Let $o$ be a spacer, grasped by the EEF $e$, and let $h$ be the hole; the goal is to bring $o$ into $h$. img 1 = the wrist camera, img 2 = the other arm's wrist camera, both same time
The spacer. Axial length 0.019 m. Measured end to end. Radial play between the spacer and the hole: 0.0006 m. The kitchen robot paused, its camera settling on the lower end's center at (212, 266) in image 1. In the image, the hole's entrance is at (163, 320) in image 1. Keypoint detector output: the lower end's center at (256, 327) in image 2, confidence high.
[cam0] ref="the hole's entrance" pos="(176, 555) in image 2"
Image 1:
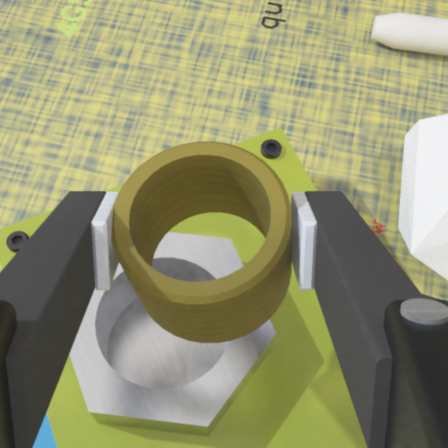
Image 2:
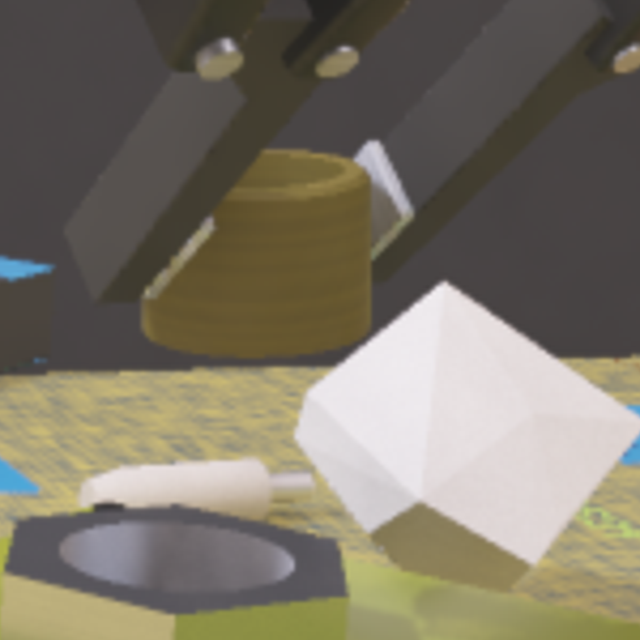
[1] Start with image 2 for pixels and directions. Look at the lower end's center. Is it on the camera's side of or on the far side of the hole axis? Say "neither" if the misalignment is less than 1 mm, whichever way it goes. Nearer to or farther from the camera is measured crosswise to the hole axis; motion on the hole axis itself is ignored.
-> Far side

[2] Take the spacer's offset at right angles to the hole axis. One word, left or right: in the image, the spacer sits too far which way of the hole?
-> right

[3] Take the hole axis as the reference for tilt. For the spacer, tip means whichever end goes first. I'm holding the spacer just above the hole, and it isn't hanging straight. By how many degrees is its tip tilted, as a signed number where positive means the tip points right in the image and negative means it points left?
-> 5°

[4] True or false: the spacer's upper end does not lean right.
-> true

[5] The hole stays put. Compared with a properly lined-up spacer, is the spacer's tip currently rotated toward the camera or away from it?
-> The tip is rotated 3° away from the camera.

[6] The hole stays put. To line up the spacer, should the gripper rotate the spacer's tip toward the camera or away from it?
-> Rotate the tip 3° toward the camera.
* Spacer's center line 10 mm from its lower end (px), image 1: (206, 242)
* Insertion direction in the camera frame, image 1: [0.00, 0.46, 0.89]
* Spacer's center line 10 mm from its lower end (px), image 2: (255, 247)
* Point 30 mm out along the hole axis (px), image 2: (192, 315)
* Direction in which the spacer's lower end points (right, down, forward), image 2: [0.03, 0.96, 0.29]
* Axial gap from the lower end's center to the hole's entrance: 27.7 mm
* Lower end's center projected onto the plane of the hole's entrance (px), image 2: (240, 545)
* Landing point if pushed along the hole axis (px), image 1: (212, 318)
